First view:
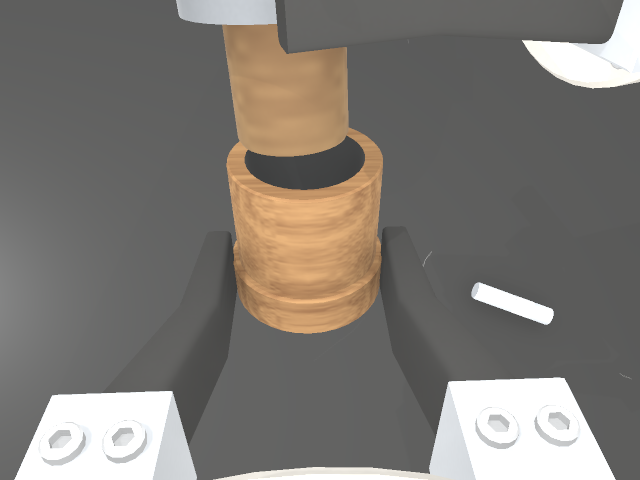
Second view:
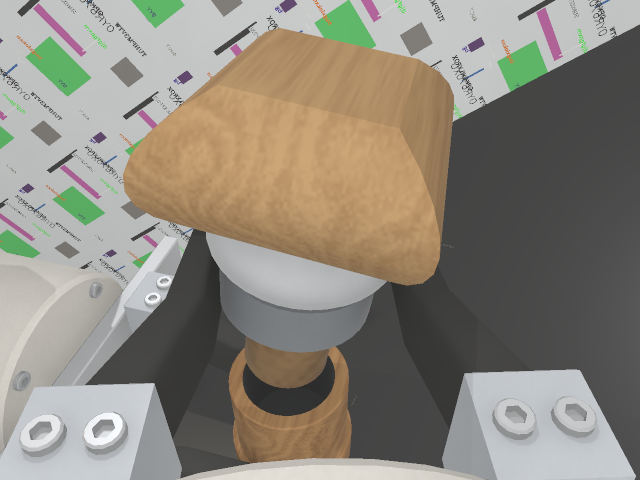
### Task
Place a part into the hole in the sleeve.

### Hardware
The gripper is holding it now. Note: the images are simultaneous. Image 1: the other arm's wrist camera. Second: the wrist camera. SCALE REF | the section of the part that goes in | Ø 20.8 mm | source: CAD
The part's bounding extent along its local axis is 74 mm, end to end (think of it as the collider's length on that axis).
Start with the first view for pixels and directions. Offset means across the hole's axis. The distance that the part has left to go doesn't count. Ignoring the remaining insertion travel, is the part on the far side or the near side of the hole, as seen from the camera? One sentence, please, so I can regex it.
It is on the near side.
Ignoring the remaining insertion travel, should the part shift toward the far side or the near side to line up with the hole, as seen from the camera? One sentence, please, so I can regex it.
It should shift toward the far side.
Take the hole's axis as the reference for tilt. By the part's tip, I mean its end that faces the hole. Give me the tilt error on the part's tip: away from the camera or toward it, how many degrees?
Toward the camera, 8°
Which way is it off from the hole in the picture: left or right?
Left
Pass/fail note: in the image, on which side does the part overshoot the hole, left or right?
Left
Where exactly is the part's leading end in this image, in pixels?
(293, 136)
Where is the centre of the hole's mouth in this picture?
(304, 155)
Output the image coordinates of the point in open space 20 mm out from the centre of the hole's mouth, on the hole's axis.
(302, 54)
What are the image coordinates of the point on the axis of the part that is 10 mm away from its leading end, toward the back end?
(289, 82)
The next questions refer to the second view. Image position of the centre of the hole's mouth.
(288, 374)
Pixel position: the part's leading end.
(285, 354)
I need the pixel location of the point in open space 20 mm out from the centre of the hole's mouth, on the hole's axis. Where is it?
(285, 322)
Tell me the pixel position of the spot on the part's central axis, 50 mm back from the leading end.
(311, 192)
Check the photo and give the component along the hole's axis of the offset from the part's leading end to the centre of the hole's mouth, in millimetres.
5.1 mm
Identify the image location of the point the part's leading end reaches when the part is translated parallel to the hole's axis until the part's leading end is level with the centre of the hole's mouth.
(286, 367)
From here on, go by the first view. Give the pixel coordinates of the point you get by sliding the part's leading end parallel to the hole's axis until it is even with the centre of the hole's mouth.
(294, 159)
